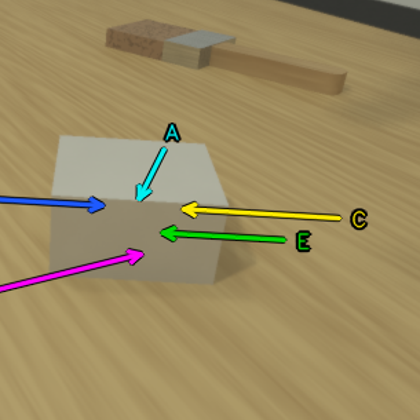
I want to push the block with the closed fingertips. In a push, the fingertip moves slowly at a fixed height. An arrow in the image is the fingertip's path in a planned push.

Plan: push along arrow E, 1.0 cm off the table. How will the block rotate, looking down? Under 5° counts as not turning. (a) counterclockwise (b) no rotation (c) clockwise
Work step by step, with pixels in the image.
The push goes from [283, 239] to [163, 232].
In the image, it goes mostly left.
The center of mass is at [131, 205]. Projected to the push's height, it's at [131, 214].
The push's line passes below the center of mass.
Pushing left, below the center of mass, turns it clockwise.
Answer: c
